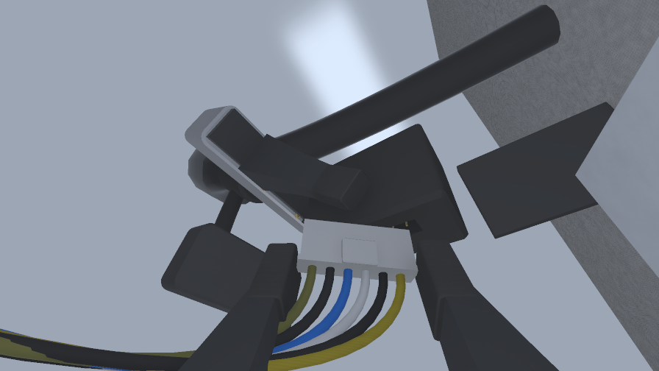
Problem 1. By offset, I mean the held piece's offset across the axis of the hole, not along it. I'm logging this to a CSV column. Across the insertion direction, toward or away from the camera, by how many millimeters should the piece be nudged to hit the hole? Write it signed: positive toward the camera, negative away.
-16
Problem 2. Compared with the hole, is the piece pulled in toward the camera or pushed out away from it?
Pulled in
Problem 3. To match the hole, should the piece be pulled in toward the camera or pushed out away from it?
Pushed out
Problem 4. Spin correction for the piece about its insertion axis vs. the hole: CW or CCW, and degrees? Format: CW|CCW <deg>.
CCW 42
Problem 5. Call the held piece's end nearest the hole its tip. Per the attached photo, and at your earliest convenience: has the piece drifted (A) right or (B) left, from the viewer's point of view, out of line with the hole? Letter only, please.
B
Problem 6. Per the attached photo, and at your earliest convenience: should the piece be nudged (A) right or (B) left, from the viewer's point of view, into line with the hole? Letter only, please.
A
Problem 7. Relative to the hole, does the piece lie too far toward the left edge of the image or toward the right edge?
It lies too far toward the left edge.
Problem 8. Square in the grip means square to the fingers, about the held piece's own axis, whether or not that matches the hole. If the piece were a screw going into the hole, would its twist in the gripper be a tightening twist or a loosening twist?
It would be a tightening twist of 13 degrees.
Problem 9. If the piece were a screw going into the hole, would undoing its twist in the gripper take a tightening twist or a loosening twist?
It would take a loosening twist of 13 degrees.
